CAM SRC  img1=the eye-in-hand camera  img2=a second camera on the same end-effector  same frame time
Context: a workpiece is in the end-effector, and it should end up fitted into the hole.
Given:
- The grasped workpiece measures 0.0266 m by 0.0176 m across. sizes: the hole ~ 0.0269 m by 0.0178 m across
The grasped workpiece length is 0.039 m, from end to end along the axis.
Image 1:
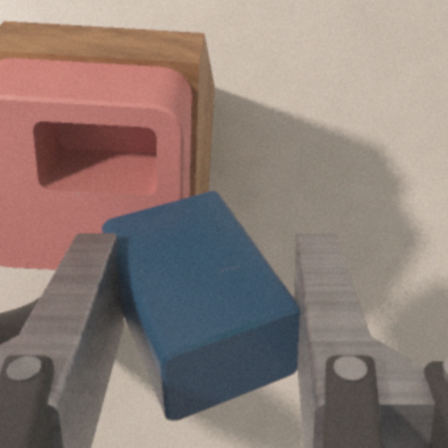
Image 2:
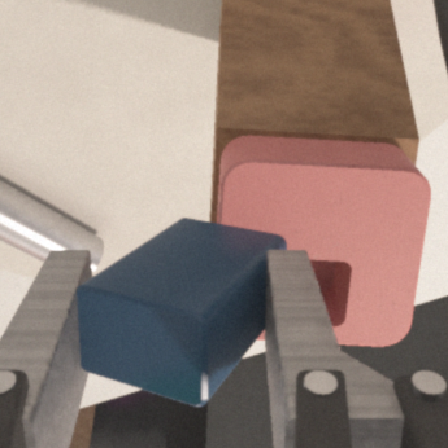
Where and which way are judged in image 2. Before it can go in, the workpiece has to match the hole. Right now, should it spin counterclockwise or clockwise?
clockwise
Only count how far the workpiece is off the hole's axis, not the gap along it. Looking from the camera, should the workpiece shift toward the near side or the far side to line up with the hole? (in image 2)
Far side
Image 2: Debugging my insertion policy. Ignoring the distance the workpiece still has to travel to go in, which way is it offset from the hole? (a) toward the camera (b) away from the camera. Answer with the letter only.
a
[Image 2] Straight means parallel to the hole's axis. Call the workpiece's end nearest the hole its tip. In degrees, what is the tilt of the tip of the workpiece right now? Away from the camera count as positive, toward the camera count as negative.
+6°
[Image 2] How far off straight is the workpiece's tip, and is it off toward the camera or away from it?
6°, away from the camera
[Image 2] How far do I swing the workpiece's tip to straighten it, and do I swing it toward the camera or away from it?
6°, toward the camera
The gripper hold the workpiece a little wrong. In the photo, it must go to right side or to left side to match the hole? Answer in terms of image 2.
Right side
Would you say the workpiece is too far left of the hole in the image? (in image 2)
Yes
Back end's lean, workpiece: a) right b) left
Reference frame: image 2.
b
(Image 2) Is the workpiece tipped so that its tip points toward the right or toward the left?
Its tip points toward the right.
